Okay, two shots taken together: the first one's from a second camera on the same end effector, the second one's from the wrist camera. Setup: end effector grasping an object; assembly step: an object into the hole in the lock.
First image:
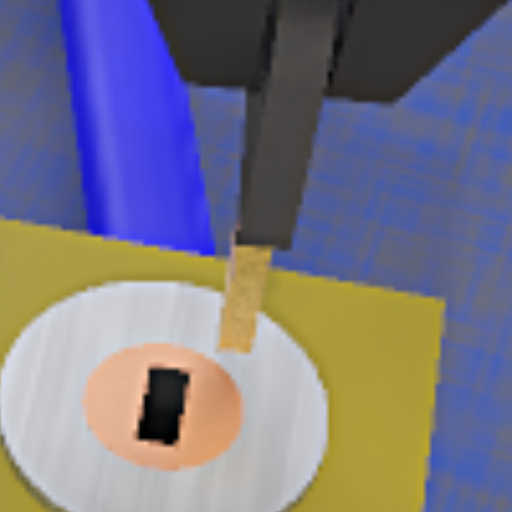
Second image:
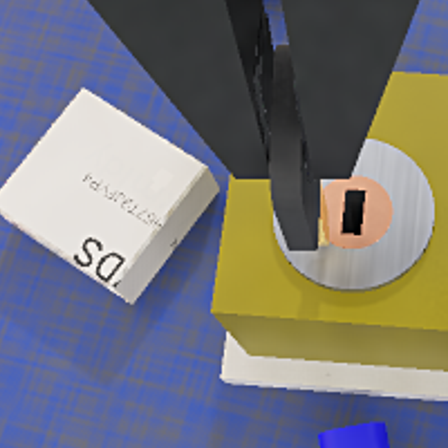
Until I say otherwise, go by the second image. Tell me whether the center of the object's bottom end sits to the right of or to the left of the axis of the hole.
Left
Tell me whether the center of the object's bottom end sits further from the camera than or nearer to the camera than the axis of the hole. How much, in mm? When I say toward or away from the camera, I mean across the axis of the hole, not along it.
Nearer, 4.2 mm
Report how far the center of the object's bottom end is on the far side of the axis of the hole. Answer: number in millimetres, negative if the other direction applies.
-4.2
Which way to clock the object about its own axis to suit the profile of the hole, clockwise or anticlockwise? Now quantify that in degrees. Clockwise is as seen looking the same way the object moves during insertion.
Clockwise, 4.8 deg
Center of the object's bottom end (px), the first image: (232, 341)
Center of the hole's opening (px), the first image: (163, 405)
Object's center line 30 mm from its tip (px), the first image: (287, 53)
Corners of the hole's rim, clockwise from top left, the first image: (150, 364), (191, 372), (176, 447), (134, 439)
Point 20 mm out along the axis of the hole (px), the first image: (196, 232)
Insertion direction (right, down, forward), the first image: [-0.05, 0.52, 0.85]
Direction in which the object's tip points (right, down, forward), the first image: [-0.02, 0.52, 0.85]
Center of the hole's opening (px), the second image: (353, 212)
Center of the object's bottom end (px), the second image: (320, 239)
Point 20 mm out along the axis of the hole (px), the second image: (341, 156)
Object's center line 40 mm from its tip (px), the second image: (287, 113)
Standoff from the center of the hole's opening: 2.3 mm
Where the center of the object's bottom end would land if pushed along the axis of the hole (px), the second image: (322, 244)
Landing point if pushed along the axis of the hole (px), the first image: (228, 359)
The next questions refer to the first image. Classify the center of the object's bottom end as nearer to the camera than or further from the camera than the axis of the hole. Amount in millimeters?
Further, 6.2 mm
